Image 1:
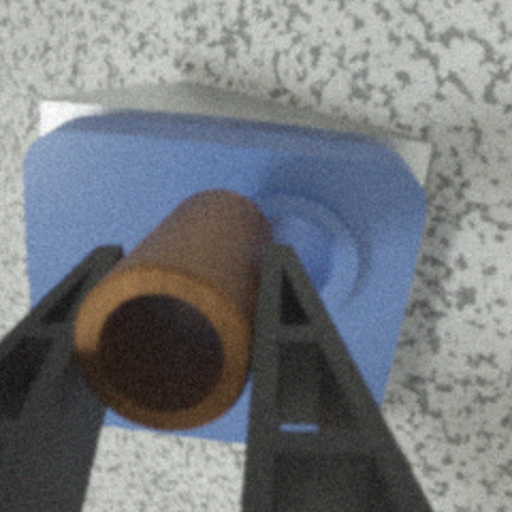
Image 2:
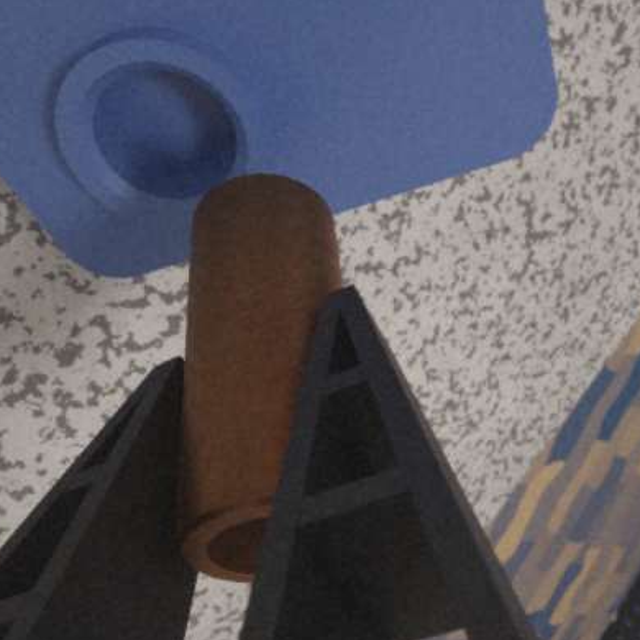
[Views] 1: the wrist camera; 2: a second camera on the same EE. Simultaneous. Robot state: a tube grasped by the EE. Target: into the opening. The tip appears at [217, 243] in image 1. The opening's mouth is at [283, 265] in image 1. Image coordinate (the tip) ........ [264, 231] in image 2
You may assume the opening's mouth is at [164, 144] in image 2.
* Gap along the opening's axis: 18.0 mm
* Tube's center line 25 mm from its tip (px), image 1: [197, 281]
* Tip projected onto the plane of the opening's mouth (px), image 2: [270, 174]
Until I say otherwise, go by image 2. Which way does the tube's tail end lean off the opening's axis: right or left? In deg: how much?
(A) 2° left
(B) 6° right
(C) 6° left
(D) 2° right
B
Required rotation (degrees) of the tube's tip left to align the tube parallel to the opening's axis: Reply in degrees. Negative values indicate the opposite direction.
-6
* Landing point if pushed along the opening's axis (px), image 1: [227, 213]
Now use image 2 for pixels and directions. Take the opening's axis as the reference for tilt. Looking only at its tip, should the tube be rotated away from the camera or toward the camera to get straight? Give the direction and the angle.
Away from the camera, 6°
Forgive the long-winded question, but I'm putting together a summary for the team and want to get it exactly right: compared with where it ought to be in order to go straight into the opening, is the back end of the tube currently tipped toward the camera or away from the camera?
Away
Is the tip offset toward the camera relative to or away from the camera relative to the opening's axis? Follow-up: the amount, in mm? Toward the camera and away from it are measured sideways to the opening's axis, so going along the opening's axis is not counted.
0.4 mm away
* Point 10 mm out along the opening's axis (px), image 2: [154, 174]
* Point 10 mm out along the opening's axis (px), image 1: [282, 284]
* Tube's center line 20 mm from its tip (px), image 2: [268, 324]
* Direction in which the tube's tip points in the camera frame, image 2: [-0.14, -0.78, 0.61]
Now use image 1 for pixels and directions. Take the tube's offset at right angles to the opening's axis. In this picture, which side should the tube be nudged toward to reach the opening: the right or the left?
It should be nudged toward the right.
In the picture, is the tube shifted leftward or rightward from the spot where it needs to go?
It's shifted leftward.
